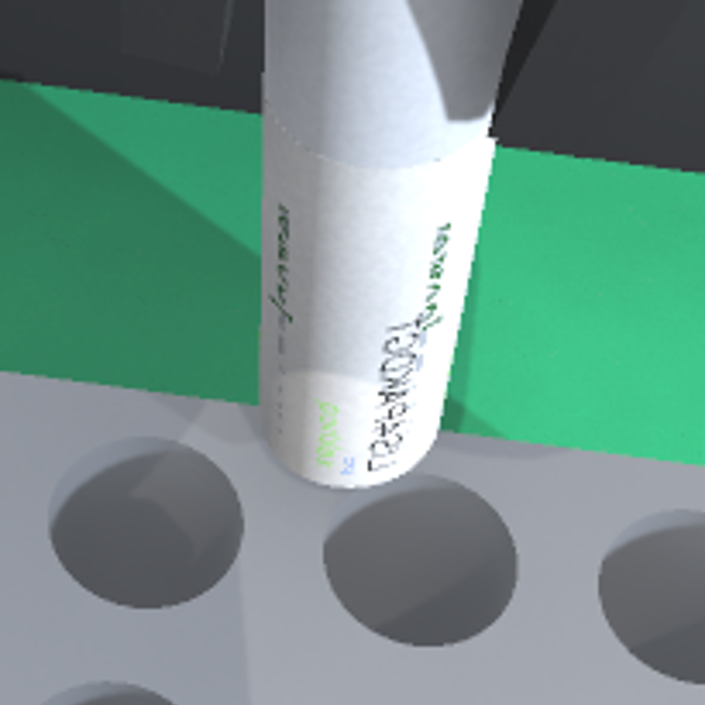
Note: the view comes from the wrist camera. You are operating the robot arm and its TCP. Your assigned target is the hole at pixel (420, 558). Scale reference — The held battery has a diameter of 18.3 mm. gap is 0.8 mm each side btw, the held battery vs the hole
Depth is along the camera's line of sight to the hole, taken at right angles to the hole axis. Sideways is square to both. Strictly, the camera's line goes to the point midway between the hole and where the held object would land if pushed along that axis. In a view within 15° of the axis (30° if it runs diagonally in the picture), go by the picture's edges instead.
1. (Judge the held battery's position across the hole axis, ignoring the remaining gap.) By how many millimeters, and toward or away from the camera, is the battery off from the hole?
11 mm away from the camera.

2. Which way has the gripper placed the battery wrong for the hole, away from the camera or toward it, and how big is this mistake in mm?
Away from the camera, 11 mm.

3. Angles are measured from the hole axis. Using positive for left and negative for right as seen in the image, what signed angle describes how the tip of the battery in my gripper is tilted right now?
-7°

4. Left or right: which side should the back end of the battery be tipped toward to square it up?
Right

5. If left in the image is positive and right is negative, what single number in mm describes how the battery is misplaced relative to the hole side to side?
+12 mm

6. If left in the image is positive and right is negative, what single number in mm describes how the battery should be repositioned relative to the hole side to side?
-12 mm
